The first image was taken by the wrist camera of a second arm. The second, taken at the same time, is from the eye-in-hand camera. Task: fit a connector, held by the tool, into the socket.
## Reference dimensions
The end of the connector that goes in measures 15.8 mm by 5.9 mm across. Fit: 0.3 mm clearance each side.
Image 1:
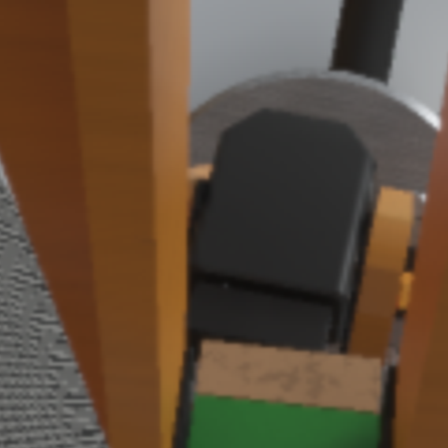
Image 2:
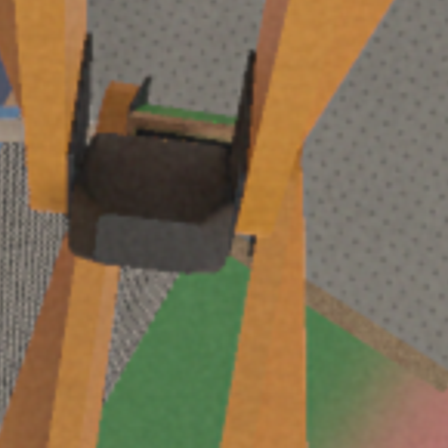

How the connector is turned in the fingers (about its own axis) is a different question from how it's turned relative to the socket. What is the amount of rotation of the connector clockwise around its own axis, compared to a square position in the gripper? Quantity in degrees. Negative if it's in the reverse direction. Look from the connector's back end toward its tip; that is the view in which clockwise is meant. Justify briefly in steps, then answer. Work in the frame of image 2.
Across its tip, its midline runs from (100, 151) to (214, 164)
Square in the fingers, that would run from (100, 151) to (214, 164)
So it's rolled about 0°
Final answer: 0
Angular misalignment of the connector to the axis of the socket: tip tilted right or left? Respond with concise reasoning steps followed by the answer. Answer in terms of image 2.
Tip at (157, 158)
30 mm back along its center line: (149, 229)
If it were straight, that would be at (130, 185)
The difference has a component of 19.0 px right
At about 8.38 px/mm, that's 19.0 / 8.38 = 2.3 mm
Its back end leans asin(2.3 / 30) = 4° that way, so its tip points left
Final answer: Left
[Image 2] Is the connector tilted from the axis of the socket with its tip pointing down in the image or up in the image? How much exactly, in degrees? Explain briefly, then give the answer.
Tip at (157, 158)
30 mm back along its center line: (149, 229)
If it were straight, that would be at (130, 185)
The difference has a component of 43.8 px down in the image
At about 8.36 px/mm, that's 43.8 / 8.36 = 5.2 mm
Its back end leans asin(5.2 / 30) = 10° that way, so its tip points up in the image
Final answer: Up, 10°
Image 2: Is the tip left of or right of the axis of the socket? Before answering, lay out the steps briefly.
Tip at (157, 158), socket at (190, 159)
Gap along the axis ≈ 3.0 mm
Pushed straight in, it lands at (160, 155)
Its miss has a component of 30.9 px left
Scale that way ≈ 7.09 px/mm
Offset = 30.9 / 7.09 = 4.4 mm
Final answer: Left
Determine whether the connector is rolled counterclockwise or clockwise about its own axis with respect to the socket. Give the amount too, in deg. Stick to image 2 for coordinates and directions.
Counterclockwise, 1°
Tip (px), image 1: (251, 358)
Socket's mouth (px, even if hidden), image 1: (288, 381)
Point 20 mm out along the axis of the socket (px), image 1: (298, 265)
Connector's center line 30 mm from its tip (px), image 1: (296, 165)
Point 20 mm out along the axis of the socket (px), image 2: (177, 176)
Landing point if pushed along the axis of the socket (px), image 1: (249, 376)
